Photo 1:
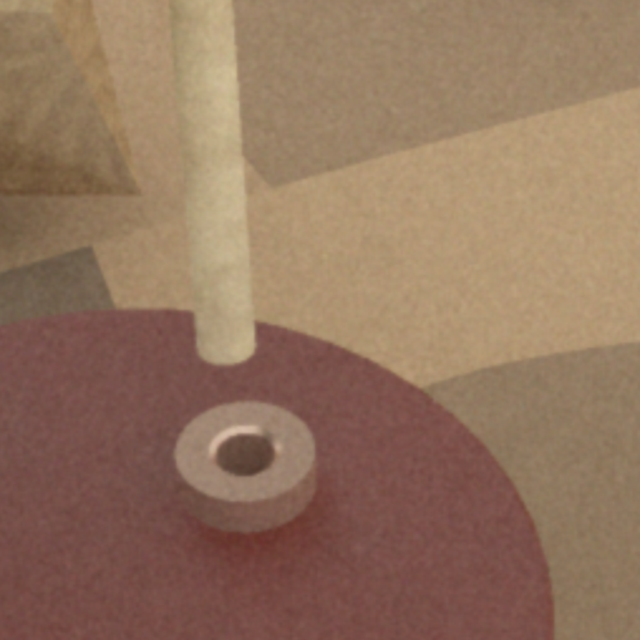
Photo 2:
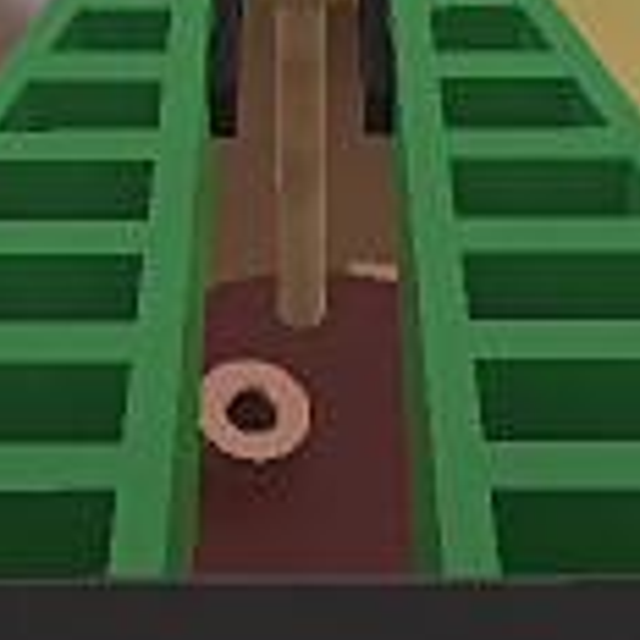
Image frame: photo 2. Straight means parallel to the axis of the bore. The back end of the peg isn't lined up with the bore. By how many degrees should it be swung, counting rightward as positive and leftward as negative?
+9°
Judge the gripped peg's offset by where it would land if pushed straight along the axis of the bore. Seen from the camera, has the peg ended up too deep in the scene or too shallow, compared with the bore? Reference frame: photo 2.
Too shallow
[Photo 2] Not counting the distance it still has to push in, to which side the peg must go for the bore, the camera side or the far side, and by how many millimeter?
To the far side, 0.7 mm.
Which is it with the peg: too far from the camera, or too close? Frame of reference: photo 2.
Too close to the camera, 0.7 mm.
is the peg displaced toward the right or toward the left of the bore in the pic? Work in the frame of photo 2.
toward the right
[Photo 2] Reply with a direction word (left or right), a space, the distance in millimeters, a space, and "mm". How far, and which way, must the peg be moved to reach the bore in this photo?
left 3.1 mm
